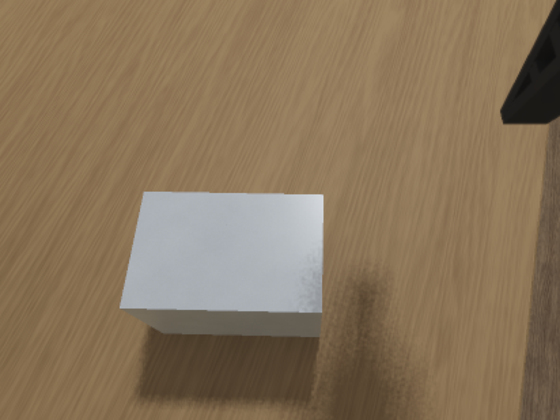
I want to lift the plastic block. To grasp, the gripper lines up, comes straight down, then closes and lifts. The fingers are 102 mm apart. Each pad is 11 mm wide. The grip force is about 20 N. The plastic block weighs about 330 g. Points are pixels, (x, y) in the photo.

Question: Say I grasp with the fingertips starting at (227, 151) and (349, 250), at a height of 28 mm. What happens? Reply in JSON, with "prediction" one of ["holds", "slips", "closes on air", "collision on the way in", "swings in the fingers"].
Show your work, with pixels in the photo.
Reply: Way in: clear.
The fingers overlap it by 37 mm from their tips.
They meet a corner or a slope.
That's too steep for friction to hold.
Answer: {"prediction": "slips"}
